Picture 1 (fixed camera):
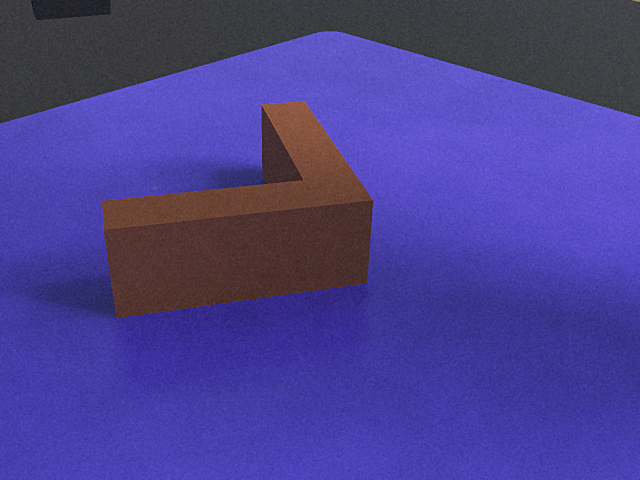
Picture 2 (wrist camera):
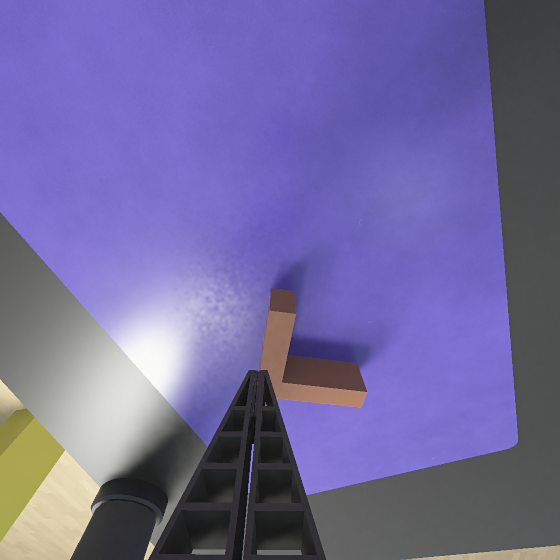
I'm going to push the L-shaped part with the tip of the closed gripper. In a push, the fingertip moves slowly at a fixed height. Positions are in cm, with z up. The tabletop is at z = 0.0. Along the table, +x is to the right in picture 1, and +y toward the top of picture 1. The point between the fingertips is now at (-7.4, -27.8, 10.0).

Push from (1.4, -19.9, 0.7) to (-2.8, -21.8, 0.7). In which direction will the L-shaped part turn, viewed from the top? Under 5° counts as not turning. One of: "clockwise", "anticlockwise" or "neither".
anticlockwise
